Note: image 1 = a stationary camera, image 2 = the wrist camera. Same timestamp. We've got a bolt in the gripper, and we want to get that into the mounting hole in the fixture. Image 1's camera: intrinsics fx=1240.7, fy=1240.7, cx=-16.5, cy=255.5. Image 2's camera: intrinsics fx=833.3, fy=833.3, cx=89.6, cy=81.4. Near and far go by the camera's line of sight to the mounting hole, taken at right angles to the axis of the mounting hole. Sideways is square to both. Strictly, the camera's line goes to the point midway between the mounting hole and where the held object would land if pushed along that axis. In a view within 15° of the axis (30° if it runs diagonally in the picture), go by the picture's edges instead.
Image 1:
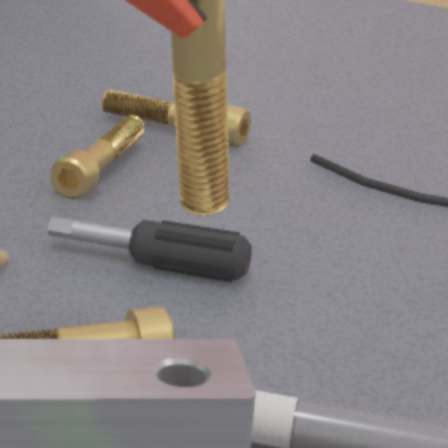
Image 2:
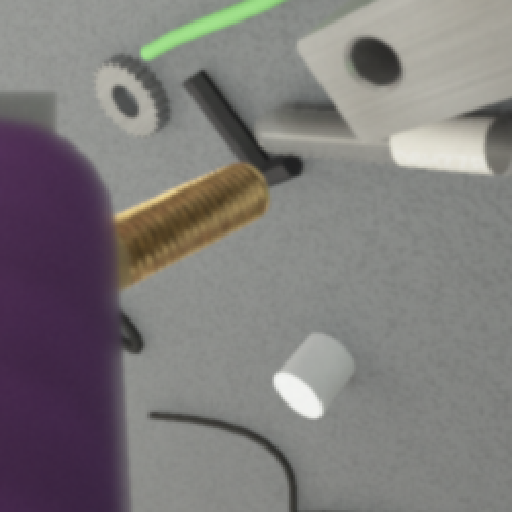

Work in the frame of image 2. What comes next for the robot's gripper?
Swing the bolt's rear end 12° toward the bottom of the picture and 12° further from the camera, pivoting on its tip. Shift the bolt 1.4 mm toward the top of the picture and 3.2 mm nearer to the camera. Then push it straight in.
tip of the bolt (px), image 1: (204, 201)
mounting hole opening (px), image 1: (181, 372)
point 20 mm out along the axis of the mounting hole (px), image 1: (187, 302)
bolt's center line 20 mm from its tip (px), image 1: (202, 132)
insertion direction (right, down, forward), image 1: [0.00, 0.90, 0.43]
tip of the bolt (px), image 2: (247, 190)
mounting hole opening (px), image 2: (372, 64)
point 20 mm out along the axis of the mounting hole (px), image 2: (323, 110)
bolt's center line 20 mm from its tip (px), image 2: (177, 223)
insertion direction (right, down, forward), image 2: [0.70, -0.49, 0.53]
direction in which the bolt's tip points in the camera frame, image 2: [0.75, -0.23, 0.62]
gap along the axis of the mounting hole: 46.0 mm
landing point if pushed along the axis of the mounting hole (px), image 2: (369, 76)
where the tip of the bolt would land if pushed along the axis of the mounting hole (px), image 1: (191, 367)
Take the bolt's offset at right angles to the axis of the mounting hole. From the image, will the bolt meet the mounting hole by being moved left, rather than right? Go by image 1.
Yes
